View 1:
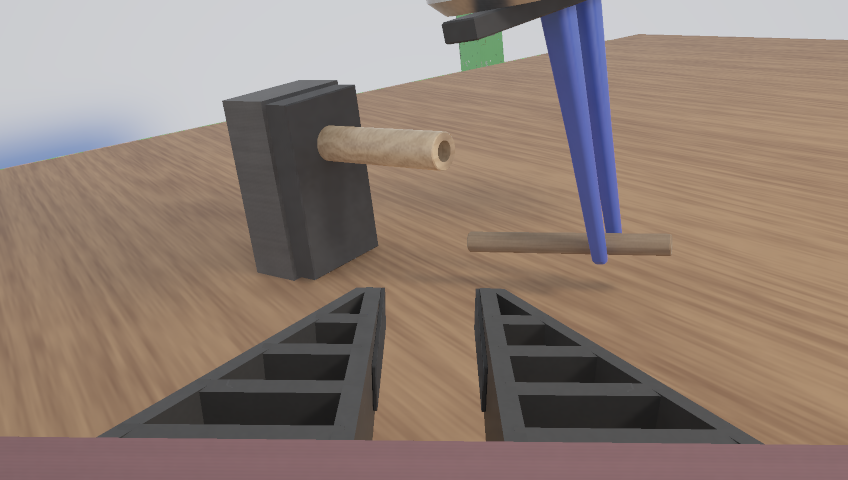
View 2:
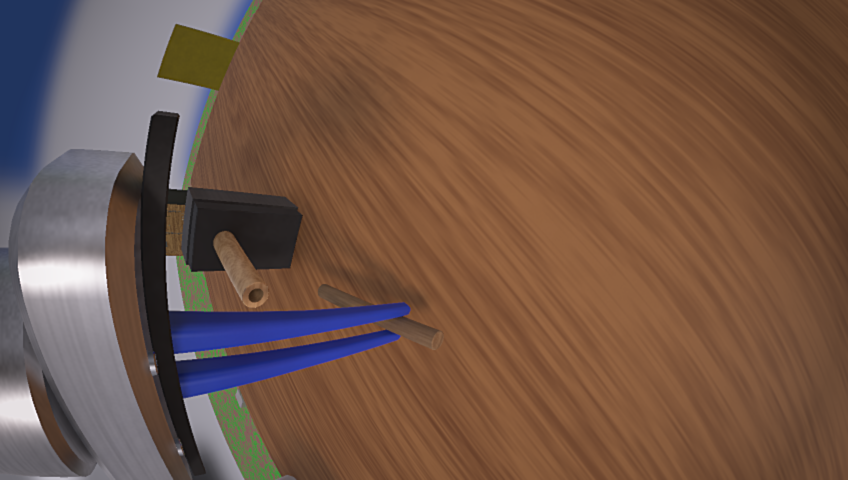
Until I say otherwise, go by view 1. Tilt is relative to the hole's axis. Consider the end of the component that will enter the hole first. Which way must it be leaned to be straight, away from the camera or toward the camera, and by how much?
Away from the camera, 15.4°
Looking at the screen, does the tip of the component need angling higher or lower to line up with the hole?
Higher
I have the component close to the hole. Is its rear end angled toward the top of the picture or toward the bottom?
Top
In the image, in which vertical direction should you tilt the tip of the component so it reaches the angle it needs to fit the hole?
Up
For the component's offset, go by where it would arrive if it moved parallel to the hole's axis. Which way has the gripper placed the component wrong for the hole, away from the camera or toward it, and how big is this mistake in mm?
Away from the camera, 15.8 mm.
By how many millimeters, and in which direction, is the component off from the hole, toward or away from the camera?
15.8 mm away from the camera
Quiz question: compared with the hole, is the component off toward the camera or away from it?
Away from it
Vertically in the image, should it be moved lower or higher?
Higher
